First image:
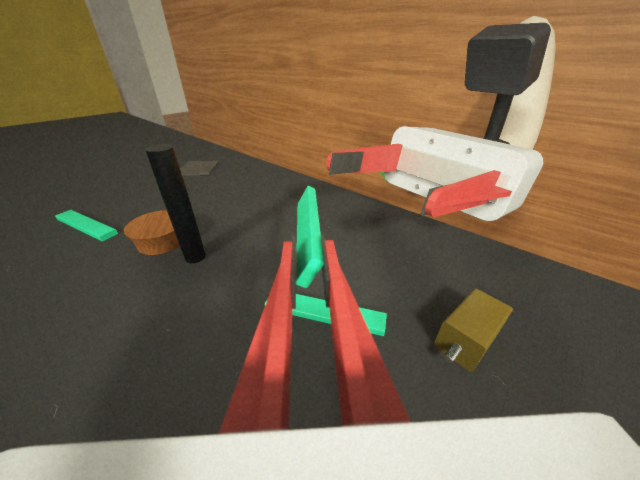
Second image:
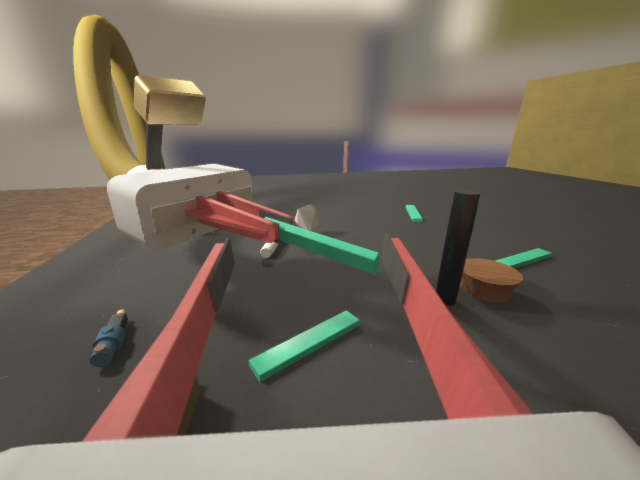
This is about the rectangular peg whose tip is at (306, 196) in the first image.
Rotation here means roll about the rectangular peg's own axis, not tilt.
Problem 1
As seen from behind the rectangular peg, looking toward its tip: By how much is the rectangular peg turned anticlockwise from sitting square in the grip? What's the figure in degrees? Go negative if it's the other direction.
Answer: -30

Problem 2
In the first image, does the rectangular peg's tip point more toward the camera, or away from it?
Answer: away

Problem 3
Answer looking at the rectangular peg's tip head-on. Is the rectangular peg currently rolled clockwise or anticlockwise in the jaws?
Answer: anticlockwise

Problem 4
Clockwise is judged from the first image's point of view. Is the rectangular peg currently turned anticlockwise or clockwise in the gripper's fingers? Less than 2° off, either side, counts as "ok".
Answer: clockwise
